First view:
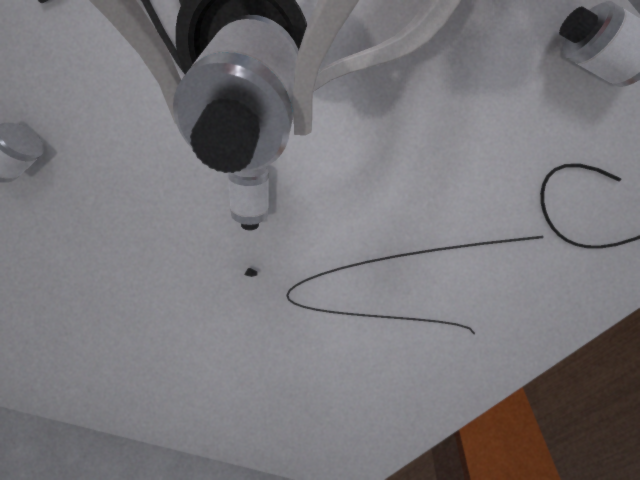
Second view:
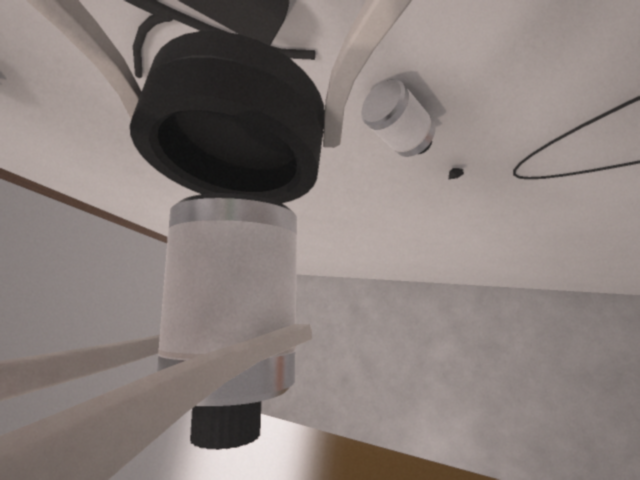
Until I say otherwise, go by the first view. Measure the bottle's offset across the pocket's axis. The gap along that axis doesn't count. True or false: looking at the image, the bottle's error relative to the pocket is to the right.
True
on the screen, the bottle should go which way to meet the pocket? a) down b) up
b
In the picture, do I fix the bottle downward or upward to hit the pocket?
Fix it upward in the picture.
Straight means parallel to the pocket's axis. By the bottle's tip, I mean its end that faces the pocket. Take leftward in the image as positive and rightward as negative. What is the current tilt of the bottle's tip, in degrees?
-4°
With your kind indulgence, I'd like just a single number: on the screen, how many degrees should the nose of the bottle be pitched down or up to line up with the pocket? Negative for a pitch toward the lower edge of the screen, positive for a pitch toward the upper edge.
-12°
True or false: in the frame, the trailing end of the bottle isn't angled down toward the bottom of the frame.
False
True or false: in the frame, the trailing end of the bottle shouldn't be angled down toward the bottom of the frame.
True
